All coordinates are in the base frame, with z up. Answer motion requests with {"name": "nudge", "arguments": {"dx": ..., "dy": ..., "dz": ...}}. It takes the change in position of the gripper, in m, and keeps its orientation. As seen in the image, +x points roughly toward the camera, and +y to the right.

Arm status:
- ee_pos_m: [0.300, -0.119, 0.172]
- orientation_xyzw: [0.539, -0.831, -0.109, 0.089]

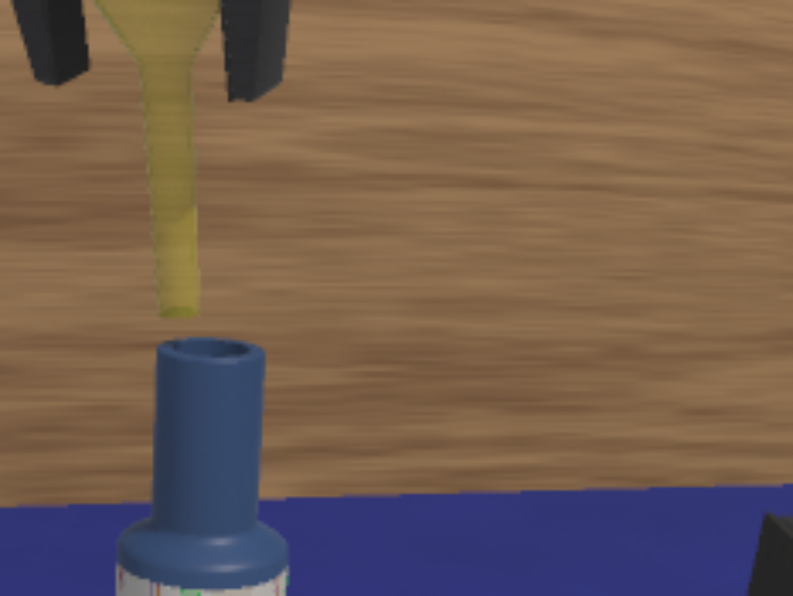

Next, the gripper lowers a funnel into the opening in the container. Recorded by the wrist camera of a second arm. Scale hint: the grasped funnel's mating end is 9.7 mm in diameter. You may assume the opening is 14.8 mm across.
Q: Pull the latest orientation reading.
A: [0.539, -0.831, -0.109, 0.089]
